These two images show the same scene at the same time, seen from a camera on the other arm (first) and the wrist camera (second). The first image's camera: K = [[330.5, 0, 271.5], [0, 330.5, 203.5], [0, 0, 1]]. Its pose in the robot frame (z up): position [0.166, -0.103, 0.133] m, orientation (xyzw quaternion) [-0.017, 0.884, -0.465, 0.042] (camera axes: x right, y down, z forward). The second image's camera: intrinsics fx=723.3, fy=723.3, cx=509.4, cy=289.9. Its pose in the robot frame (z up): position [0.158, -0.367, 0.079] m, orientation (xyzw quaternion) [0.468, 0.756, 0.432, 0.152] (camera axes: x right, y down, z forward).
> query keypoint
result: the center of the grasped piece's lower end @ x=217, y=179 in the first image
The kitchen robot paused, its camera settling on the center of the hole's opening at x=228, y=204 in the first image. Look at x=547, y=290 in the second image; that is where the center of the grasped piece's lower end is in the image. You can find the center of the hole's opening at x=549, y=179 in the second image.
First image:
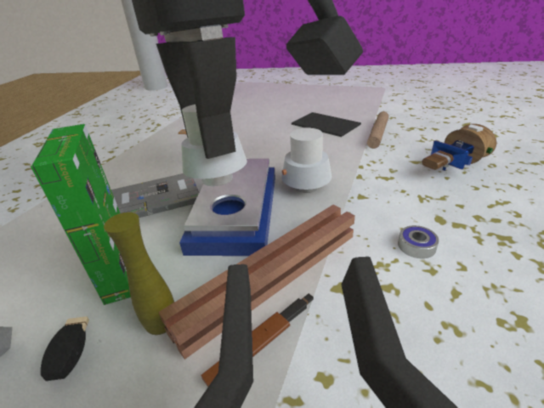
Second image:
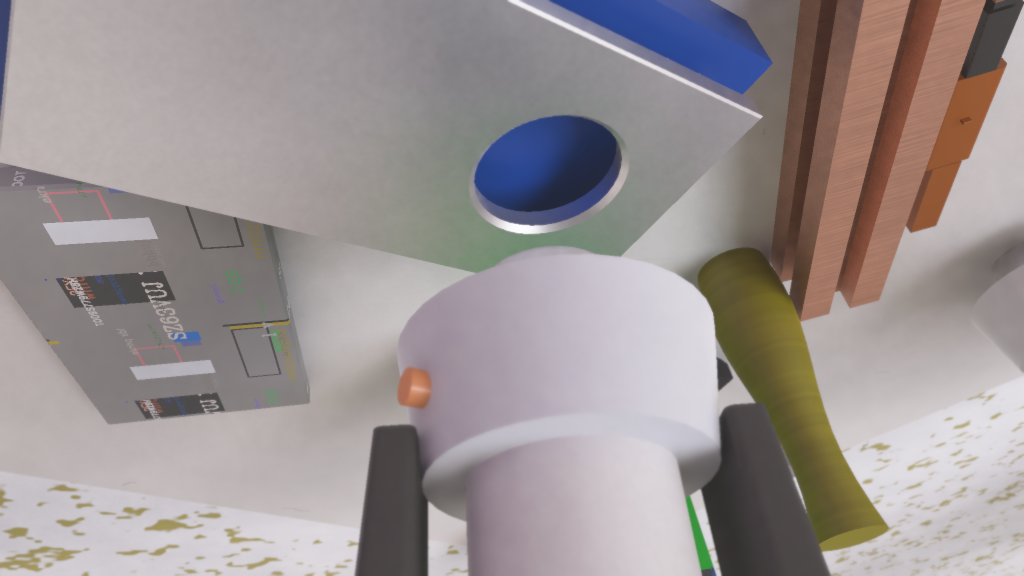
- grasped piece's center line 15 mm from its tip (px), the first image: x=214, y=160
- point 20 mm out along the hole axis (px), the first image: x=224, y=181
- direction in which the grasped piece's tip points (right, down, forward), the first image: [0.10, 0.87, 0.48]
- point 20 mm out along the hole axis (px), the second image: x=577, y=273
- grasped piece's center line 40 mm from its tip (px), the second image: x=580, y=556
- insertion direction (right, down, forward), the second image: [-0.17, -0.80, 0.58]
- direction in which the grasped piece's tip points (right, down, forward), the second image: [-0.07, -0.80, 0.59]
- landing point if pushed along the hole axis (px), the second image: x=523, y=196
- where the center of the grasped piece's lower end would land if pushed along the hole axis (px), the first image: x=221, y=202

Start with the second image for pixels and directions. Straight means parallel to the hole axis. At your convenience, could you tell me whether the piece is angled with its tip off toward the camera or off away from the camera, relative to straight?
Away

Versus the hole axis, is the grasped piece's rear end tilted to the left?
yes

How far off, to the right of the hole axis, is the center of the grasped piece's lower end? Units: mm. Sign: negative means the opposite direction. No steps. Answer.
-5

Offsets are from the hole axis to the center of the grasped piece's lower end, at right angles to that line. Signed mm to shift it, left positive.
-5 mm

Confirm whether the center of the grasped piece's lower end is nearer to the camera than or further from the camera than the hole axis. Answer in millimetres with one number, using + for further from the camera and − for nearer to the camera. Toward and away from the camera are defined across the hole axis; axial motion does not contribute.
2

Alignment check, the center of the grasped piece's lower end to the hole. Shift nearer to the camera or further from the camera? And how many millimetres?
nearer, 2 mm
